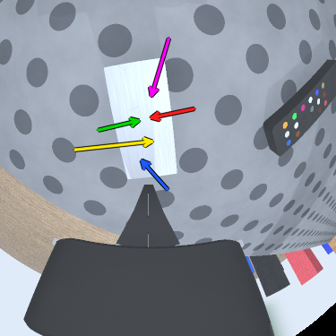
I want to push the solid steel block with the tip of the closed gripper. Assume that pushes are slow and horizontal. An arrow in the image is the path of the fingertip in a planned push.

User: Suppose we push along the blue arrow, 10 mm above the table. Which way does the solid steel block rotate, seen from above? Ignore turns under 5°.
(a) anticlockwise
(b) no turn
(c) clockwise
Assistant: c
